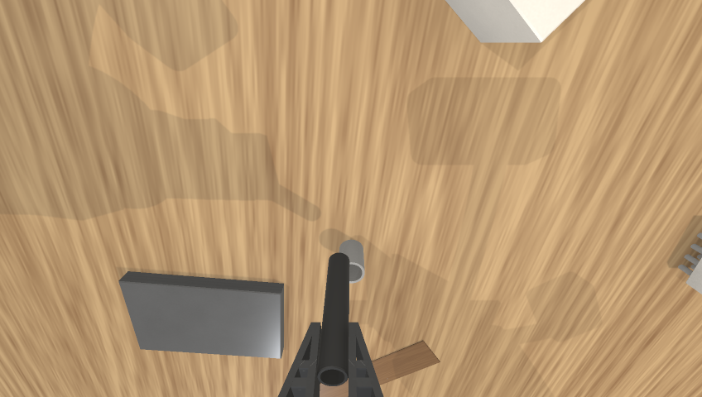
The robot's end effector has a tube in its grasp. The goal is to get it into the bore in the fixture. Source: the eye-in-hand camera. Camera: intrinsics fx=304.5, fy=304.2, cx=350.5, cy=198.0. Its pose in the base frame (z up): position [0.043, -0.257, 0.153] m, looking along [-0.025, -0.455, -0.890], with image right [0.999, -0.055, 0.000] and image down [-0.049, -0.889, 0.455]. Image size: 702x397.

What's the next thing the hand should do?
Shift the tube 6.7 mm right and 14.5 mm farther from the camera. Then slide it straight in.
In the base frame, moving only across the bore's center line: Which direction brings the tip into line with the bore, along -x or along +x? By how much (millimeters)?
+x, 5.4 mm
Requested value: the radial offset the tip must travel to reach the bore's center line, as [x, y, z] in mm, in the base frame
[5.4, -15.0, 0.0]
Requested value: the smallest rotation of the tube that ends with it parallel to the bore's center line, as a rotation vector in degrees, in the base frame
[0, 0, 0]
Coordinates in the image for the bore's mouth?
(351, 273)
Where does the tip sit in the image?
(339, 261)
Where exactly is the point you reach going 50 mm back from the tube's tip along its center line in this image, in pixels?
(334, 348)
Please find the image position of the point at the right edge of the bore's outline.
(362, 273)
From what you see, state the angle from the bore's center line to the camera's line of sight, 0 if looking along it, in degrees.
41°
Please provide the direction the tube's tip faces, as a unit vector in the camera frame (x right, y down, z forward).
[0.00, -0.46, 0.89]
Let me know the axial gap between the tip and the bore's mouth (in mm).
8.0 mm
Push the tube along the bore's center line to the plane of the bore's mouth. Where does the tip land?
(339, 251)
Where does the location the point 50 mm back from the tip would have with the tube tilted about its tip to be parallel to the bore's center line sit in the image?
(334, 348)
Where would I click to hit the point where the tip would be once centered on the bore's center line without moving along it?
(351, 283)
